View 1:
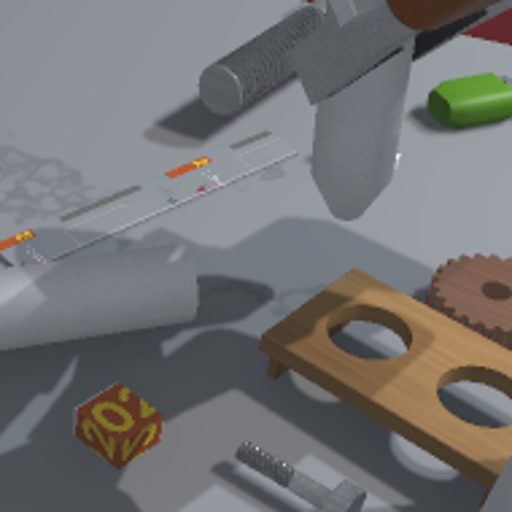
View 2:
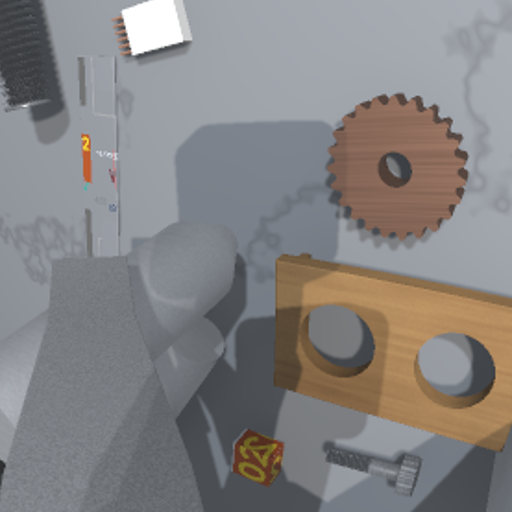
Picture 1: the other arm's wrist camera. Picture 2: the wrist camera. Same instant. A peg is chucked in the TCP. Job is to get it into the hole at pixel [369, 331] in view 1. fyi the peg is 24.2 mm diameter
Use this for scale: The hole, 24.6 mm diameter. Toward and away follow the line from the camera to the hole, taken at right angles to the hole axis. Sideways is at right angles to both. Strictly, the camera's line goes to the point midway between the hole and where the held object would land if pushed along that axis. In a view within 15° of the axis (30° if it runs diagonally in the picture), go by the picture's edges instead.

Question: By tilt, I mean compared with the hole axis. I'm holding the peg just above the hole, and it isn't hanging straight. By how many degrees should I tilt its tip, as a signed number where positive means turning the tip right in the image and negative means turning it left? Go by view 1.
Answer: -4°
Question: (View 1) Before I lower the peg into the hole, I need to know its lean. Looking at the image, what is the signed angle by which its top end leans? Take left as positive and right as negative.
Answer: 4°
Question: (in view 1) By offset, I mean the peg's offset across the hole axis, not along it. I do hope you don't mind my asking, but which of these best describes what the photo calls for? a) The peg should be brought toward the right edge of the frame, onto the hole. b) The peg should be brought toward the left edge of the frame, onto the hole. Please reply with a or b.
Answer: a
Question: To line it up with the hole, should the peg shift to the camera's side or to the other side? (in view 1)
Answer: the camera's side
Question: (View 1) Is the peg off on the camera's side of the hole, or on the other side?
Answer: the other side
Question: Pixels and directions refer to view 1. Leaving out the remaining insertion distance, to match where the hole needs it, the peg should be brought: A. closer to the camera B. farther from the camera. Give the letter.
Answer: A
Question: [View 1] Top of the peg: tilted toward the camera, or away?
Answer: Toward
